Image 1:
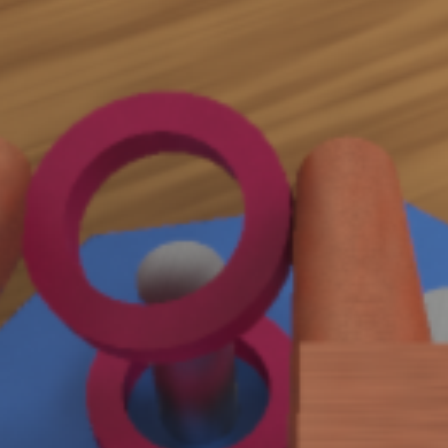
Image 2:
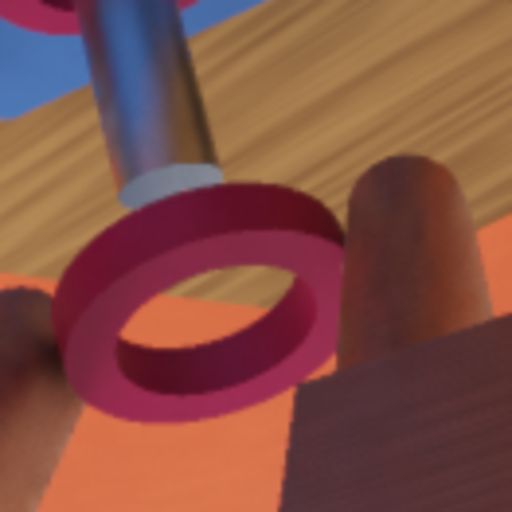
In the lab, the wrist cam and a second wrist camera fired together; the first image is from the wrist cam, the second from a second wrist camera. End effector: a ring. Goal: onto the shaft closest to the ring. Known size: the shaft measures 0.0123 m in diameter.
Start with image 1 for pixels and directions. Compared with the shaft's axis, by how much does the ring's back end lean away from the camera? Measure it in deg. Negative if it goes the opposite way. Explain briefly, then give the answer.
Leading end at (165, 235)
10 mm back along its center line: (146, 206)
If it were straight, that would be at (158, 186)
The difference has a component of 15.8 px closer to the camera
At about 6.66 px/mm, that's 15.8 / 6.66 = 2.4 mm
Its back end leans asin(2.4 / 10) = 14° that way, so its leading end points farther from the camera
=> -14
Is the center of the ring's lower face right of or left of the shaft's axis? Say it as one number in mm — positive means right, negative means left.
-1.4
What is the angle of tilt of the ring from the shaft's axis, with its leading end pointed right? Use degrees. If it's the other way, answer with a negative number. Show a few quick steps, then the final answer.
Leading end at (165, 235)
10 mm back along its center line: (146, 206)
If it were straight, that would be at (158, 186)
The difference has a component of 14.7 px left
At about 8.41 px/mm, that's 14.7 / 8.41 = 1.7 mm
Its back end leans asin(1.7 / 10) = 10° that way, so its leading end points right
=> 10
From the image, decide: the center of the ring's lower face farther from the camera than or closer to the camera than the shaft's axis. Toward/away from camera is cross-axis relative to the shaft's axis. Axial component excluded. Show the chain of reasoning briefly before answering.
Image 1: leading end at (165, 235), shaft at (181, 278)
Image 2: leading end at (200, 284), shaft at (170, 187)
Let g be the gap along the axis, d the offset away from image 1's camera, and s the offset to the right in image 1
s ≈ -1.4 mm
In image 1 it looks 5.6 mm out along the axis: 0.56 g + 0.83 d + 0.01 s = 5.6
In image 2 it looks 11.1 mm out along the axis: 0.92 g + 0.36 d + 0.15 s = 11.1
Solving: g = 13.1 mm, d = -2.1 mm
=> closer
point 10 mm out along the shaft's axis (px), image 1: (176, 235)
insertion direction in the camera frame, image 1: [0.01, 0.73, 0.69]
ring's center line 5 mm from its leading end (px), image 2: (213, 320)
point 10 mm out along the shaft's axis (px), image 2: (191, 268)
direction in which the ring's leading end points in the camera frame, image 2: [-0.34, -0.67, 0.67]
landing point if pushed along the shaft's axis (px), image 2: (173, 179)
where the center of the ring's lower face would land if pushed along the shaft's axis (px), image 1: (173, 291)
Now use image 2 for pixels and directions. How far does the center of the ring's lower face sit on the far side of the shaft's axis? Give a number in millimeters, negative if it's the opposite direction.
-2.3
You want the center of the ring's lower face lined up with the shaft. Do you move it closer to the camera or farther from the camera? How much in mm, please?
2.3 mm farther
